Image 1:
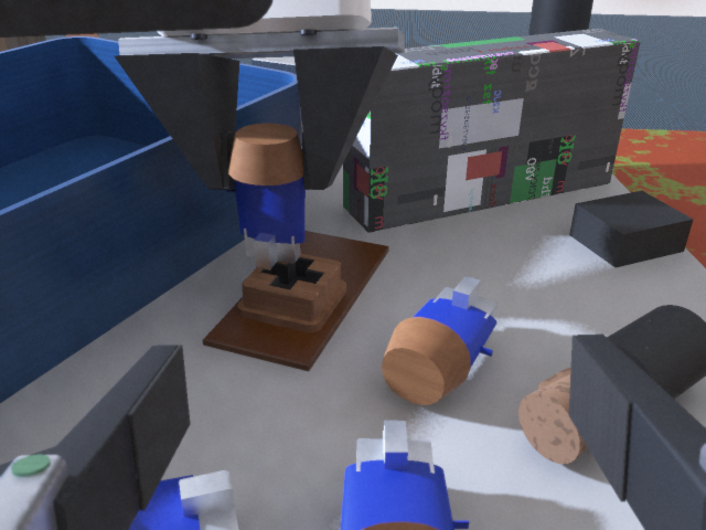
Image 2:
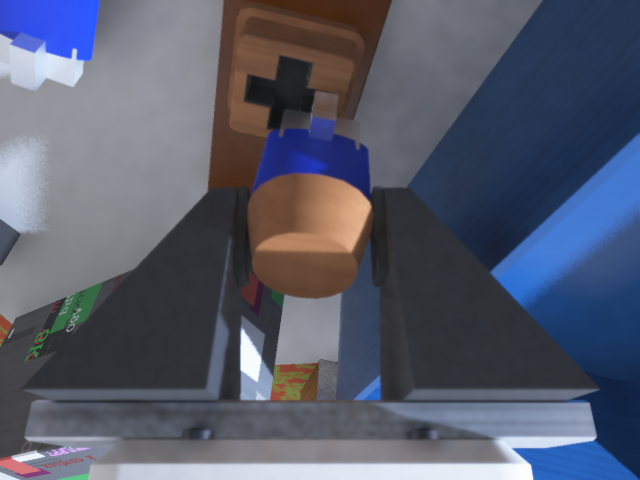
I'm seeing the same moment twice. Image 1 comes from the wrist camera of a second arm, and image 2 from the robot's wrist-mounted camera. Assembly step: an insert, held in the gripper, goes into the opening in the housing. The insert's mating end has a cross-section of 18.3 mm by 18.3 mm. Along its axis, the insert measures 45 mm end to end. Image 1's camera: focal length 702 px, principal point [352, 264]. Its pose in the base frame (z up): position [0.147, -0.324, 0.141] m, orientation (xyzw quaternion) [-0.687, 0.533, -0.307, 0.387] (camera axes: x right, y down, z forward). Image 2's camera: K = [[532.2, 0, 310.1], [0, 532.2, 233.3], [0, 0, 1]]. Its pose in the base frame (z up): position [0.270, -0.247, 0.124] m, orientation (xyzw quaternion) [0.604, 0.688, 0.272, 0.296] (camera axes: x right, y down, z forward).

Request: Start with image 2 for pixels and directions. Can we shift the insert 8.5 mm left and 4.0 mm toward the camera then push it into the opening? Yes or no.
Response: No. Turn the insert 3 deg clockwise, as seen from its back end. Then make that move, and push it straight in.
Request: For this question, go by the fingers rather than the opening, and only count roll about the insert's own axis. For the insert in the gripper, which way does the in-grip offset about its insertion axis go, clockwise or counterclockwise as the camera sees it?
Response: clockwise
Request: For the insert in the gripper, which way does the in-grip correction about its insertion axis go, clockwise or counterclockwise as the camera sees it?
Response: counterclockwise
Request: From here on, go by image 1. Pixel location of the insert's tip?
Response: [273, 256]
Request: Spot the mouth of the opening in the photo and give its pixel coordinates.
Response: [292, 272]
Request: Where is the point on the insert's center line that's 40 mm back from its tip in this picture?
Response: [267, 148]
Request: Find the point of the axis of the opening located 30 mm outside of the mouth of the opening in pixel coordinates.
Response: [289, 192]
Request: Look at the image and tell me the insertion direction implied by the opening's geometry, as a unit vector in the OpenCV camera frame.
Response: [-0.01, 0.86, 0.51]
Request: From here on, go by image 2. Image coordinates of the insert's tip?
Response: [320, 123]
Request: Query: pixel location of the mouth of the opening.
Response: [288, 97]
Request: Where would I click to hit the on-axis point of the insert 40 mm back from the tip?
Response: [306, 247]
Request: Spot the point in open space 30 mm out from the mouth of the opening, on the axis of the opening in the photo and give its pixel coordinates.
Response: [272, 181]
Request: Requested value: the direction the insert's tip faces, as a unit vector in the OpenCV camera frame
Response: [0.08, -0.73, 0.68]
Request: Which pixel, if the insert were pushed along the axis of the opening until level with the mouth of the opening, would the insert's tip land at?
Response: [321, 117]
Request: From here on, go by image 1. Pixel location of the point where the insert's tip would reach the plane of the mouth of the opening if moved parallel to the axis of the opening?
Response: [273, 262]
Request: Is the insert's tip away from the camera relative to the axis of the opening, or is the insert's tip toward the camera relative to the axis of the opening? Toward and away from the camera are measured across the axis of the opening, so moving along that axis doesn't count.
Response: Away
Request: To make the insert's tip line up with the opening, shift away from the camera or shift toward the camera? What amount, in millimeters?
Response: Toward, 7.0 mm
